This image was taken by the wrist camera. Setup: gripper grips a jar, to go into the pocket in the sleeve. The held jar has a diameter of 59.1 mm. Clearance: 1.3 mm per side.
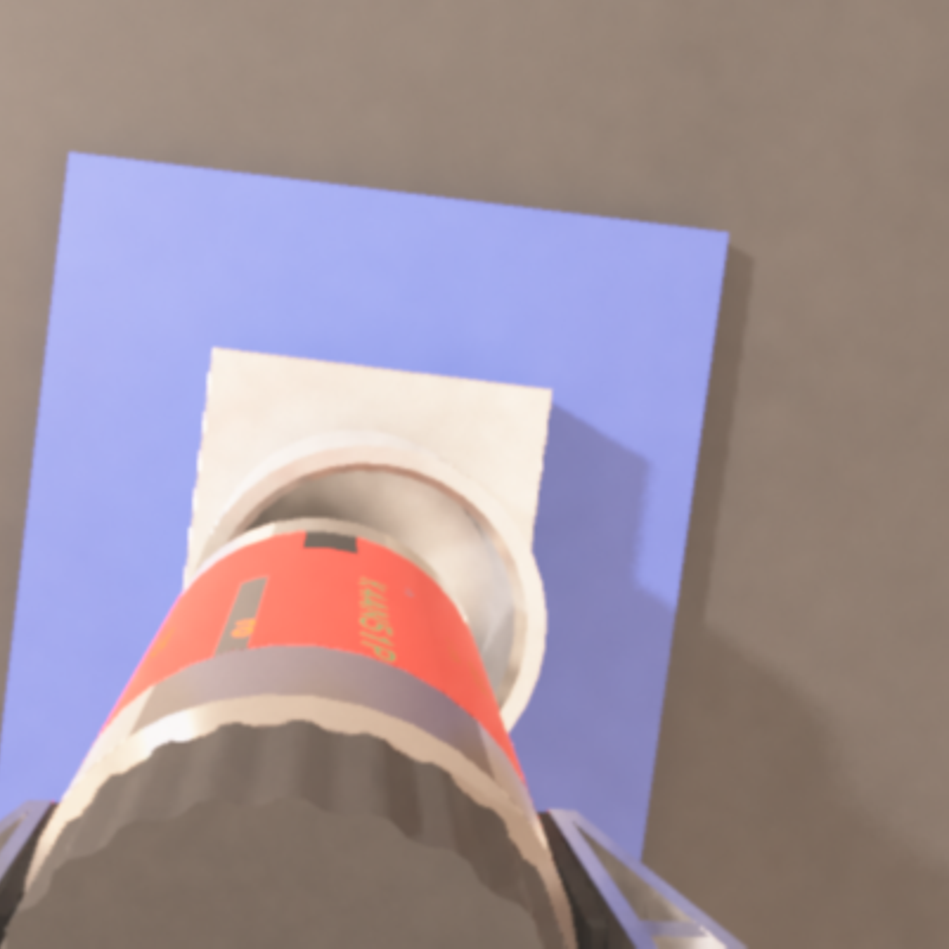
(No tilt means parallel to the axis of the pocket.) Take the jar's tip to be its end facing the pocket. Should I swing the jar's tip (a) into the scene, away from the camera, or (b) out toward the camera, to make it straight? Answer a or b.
a
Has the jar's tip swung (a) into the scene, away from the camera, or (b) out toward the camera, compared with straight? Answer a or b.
b
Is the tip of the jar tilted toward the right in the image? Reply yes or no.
yes
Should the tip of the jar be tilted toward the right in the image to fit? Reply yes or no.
no
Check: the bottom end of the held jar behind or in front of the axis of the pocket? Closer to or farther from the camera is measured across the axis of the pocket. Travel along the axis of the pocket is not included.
behind
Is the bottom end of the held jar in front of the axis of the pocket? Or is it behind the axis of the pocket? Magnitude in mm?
behind, 3 mm
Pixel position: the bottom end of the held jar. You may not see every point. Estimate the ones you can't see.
(318, 666)
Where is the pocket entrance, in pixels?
(365, 623)
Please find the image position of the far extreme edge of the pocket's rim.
(385, 771)
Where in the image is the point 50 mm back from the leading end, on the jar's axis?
(301, 854)
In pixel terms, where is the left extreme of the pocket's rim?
(215, 643)
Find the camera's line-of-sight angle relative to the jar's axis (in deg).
27°
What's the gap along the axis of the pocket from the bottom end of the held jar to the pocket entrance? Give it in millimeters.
10 mm
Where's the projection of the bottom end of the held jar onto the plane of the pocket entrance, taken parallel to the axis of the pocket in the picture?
(317, 647)
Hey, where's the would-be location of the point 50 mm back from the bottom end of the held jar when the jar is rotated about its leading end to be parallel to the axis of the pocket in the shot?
(325, 825)
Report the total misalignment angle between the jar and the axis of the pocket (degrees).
6°
